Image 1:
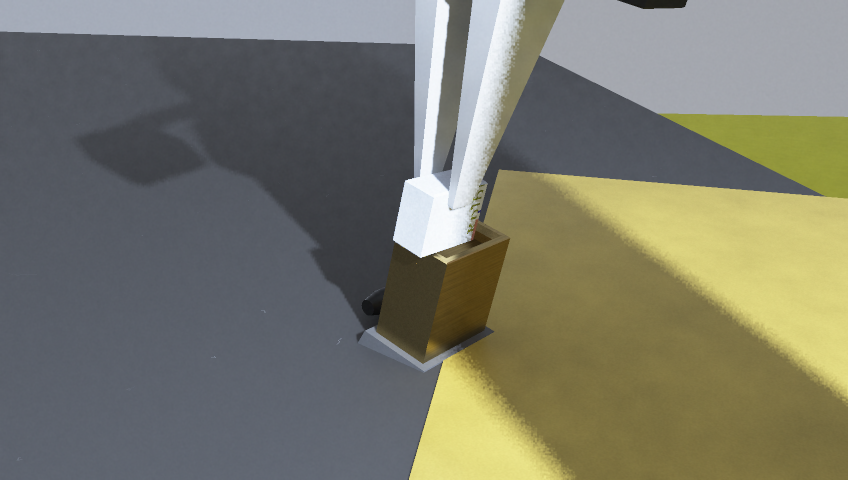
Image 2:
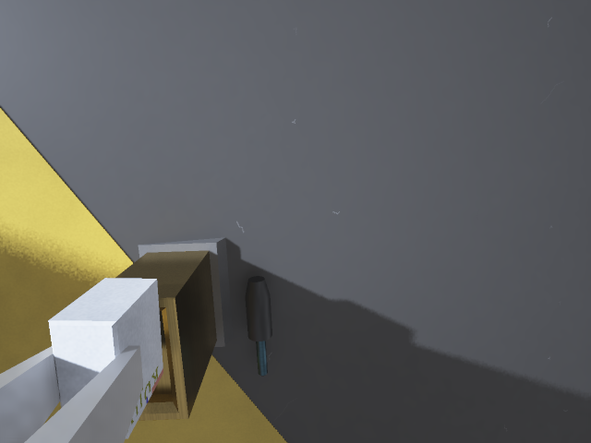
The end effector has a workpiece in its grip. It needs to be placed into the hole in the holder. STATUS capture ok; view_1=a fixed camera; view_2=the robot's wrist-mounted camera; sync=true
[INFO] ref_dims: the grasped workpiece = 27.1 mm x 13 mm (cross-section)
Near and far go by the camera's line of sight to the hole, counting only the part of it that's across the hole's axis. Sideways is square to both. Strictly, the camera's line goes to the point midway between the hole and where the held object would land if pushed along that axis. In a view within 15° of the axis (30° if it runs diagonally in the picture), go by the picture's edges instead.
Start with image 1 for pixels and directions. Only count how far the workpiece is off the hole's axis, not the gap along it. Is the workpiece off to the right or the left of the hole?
It's off to the left.
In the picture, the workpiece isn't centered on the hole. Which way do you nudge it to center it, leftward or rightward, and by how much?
Rightward, 6.8 mm
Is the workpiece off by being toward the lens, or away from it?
Toward the lens, 9.0 mm.
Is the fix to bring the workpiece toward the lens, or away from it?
Away from the lens, 9.0 mm.
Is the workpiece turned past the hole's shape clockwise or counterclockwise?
clockwise
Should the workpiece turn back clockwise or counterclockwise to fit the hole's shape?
counterclockwise
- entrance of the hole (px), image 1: (455, 235)
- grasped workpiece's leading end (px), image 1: (433, 241)
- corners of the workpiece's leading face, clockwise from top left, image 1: (395, 242), (445, 226), (470, 241), (420, 258)
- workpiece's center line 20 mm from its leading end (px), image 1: (445, 189)
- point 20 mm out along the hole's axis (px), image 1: (467, 184)
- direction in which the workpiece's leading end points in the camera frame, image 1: [-0.20, 0.87, 0.46]
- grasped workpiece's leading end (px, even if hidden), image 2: (136, 325)
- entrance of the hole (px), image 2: (139, 363)
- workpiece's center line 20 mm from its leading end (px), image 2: (96, 374)
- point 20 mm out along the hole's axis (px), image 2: (101, 419)
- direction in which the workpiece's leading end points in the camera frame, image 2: [-0.02, -0.22, 0.97]
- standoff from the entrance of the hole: 0.2 mm
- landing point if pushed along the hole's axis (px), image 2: (136, 325)
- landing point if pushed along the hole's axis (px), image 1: (433, 241)
